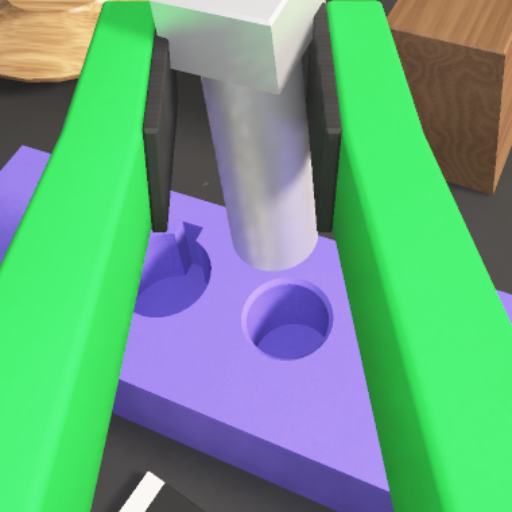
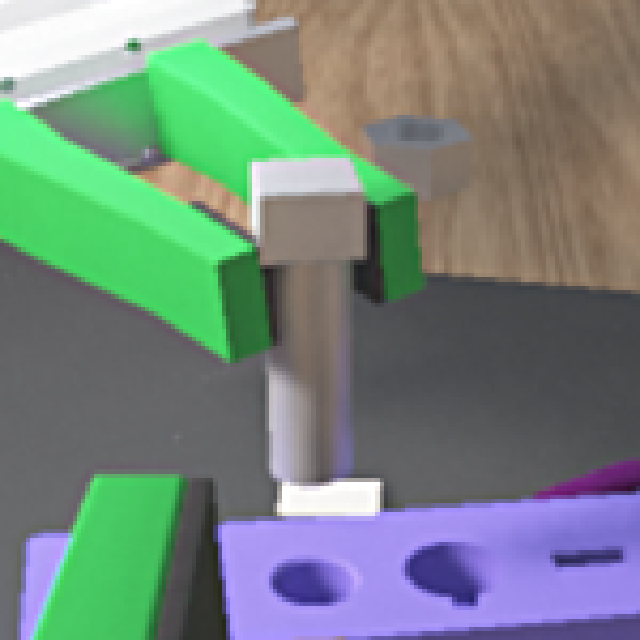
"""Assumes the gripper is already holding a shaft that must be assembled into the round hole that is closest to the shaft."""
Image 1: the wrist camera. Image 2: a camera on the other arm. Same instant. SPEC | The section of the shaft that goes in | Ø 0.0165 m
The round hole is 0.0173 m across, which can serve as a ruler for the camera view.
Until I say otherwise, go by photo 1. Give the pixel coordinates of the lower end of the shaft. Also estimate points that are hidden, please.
(275, 236)

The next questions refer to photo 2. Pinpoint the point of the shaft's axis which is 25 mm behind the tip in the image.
(309, 357)

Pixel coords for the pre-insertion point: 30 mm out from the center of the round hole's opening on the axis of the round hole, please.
(311, 456)

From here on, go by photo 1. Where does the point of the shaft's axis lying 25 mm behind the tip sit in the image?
(262, 146)

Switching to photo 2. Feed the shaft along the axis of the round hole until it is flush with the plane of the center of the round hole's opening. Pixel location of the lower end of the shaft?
(314, 580)

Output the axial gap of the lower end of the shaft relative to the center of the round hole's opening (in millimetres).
27

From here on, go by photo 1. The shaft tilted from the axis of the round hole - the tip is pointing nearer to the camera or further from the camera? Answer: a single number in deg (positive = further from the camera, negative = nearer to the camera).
0

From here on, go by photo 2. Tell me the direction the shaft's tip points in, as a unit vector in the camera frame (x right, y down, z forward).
[-0.02, 0.87, 0.50]

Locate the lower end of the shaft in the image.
(312, 469)

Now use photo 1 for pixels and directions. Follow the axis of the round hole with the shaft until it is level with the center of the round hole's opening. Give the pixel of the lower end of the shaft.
(286, 317)

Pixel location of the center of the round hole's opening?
(286, 317)

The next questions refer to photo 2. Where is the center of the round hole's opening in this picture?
(314, 580)

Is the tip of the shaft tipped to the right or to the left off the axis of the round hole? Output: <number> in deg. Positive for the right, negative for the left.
0

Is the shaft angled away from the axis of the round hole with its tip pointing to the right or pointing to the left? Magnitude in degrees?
0°
